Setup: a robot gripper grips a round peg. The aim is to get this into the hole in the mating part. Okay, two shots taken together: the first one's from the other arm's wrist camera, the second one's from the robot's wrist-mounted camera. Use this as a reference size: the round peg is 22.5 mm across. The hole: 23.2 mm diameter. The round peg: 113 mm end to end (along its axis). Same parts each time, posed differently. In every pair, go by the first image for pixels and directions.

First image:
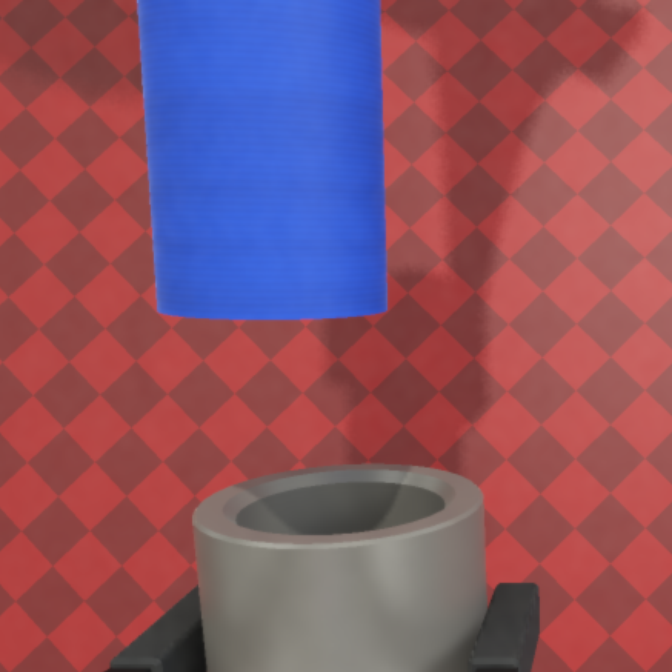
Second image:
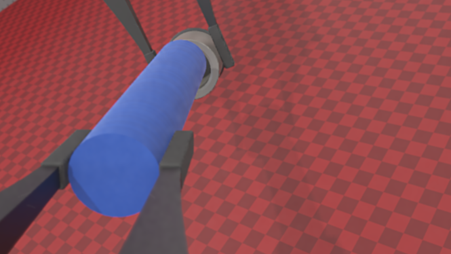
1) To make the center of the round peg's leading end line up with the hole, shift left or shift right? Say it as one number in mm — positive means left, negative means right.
-5.5
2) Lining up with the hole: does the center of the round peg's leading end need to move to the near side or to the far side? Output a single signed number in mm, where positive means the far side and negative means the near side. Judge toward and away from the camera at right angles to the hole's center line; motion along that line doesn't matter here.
6.0

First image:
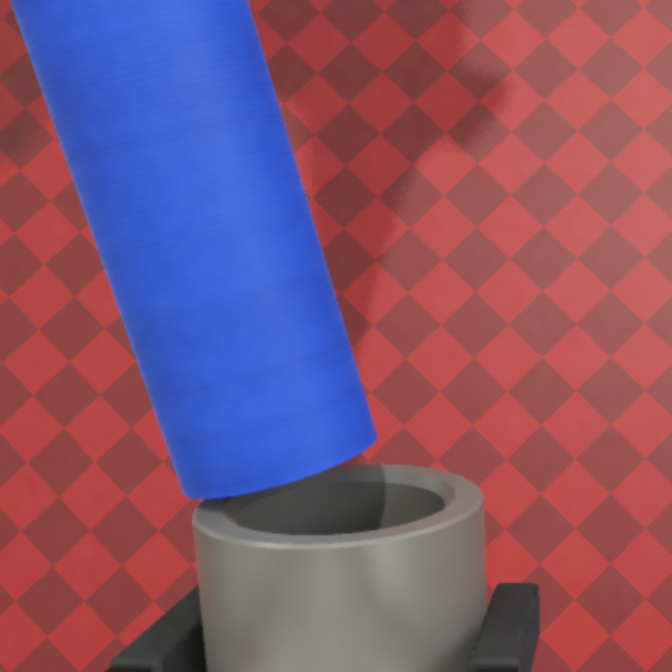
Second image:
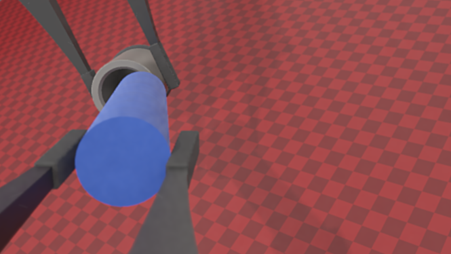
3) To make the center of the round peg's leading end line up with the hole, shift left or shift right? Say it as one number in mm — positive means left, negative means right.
-6.3
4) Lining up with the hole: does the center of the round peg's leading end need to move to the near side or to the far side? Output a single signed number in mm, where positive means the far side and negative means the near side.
-5.6

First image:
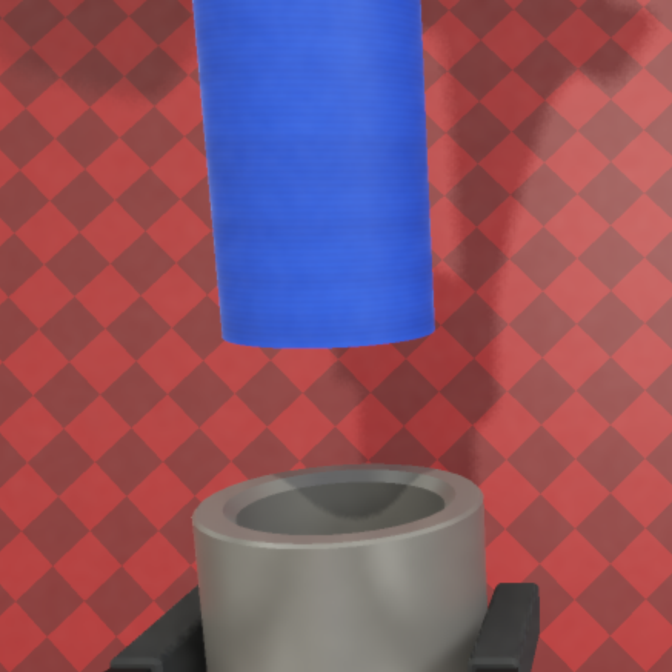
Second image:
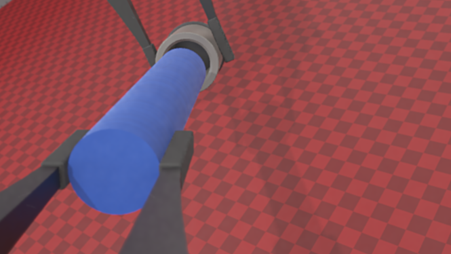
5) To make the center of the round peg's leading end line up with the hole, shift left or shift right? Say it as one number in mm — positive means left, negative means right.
0.0
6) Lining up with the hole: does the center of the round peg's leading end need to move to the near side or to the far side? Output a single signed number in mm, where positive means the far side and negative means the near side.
0.0
